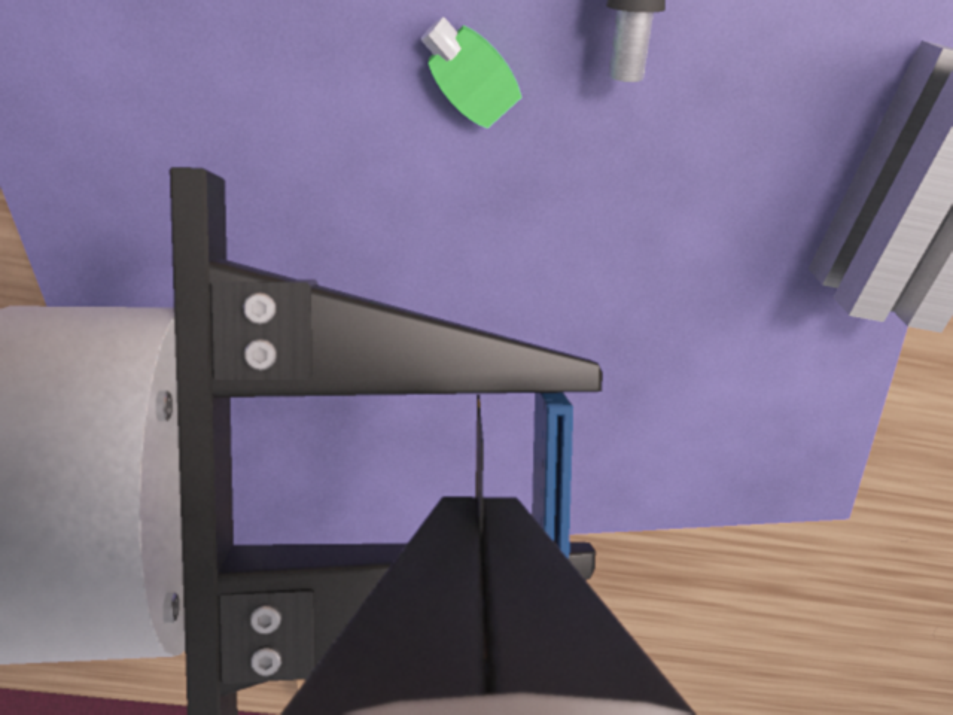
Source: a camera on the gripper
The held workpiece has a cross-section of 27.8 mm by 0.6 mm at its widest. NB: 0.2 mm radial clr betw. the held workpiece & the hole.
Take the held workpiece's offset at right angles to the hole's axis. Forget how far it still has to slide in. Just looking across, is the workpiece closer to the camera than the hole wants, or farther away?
closer
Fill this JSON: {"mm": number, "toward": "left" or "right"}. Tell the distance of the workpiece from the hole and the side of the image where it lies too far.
{"mm": 13, "toward": "left"}
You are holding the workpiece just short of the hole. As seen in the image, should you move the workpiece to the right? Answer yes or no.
Yes
